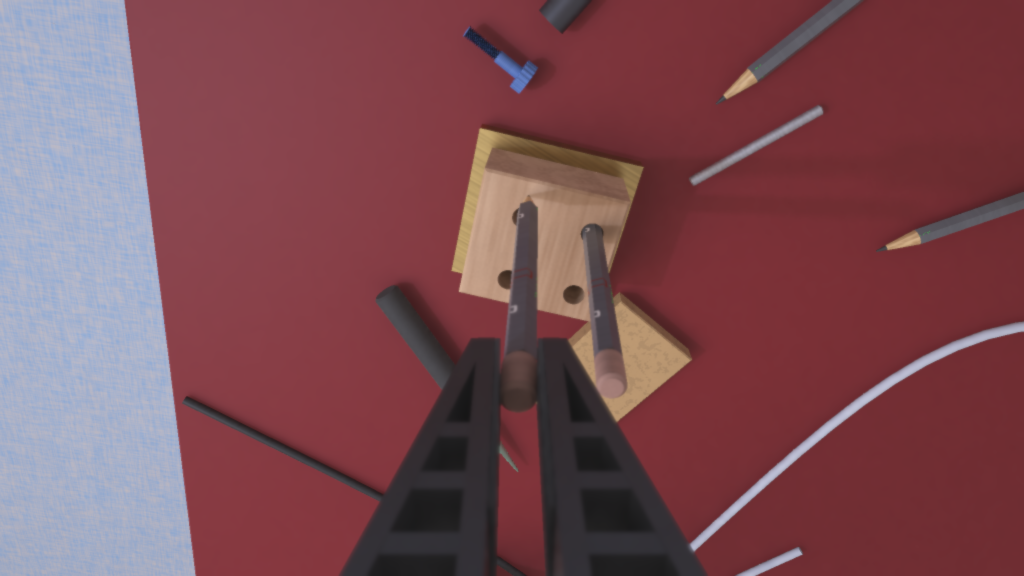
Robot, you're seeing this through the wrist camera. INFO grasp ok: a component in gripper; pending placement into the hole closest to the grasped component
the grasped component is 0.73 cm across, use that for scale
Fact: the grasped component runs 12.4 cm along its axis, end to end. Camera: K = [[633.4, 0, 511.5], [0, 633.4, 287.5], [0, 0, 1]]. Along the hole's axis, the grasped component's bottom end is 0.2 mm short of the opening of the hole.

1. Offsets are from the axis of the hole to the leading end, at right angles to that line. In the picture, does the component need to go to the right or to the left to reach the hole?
It needs to go to the left.

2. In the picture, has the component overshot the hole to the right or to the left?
It has overshot to the right.

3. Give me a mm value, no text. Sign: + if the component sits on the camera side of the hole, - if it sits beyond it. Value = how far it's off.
8.7

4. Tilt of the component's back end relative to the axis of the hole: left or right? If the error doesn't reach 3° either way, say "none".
none

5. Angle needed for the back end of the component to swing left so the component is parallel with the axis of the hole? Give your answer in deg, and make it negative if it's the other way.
1

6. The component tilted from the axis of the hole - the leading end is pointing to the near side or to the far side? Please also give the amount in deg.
1° to the far side
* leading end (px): [528, 195]
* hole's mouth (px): [523, 217]
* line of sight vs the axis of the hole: 20°
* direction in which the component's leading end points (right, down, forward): [0.04, -0.44, 0.90]
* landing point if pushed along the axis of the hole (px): [528, 195]
